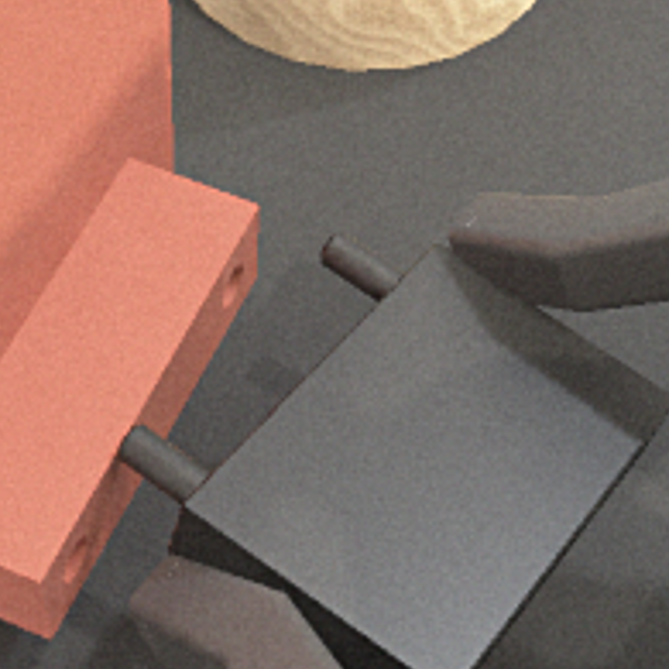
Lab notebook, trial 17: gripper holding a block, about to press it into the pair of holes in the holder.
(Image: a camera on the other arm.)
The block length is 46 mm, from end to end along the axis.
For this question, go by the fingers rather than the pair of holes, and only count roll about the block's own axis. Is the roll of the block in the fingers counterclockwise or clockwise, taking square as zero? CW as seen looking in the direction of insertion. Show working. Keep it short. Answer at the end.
Across its leading end, its midline runs from [114, 451] to [338, 235]
Square in the fingers, that would run from [110, 472] to [345, 212]
So it's rolled about 11° clockwise
So: Clockwise

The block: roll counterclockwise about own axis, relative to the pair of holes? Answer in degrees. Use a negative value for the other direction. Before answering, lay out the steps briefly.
Across its leading end, its midline runs from [114, 451] to [338, 235]
Matched to the pair of holes, that would run from [110, 472] to [345, 212]
So it's rolled about 11° clockwise
So: -11

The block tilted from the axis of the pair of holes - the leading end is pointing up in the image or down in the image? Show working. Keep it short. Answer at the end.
Leading end at [233, 336]
30 mm back along its center line: [444, 482]
If it were straight, that would be at [473, 429]
The difference has a component of 59.4 px down in the image
At about 8.84 px/mm, that's 59.4 / 8.84 = 6.7 mm
Its back end leans asin(6.7 / 30) = 13° that way, so its leading end points up in the image
So: Up

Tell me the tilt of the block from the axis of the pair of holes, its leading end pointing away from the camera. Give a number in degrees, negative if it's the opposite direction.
1

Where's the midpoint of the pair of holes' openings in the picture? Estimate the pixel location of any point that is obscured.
[158, 416]

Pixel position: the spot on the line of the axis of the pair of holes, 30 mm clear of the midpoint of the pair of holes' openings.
[396, 512]

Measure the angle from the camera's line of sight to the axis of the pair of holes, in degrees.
75°

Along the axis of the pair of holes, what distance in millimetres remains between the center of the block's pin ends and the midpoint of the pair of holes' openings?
4.2 mm

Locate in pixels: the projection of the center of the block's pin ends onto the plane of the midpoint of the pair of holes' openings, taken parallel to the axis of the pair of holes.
[201, 324]
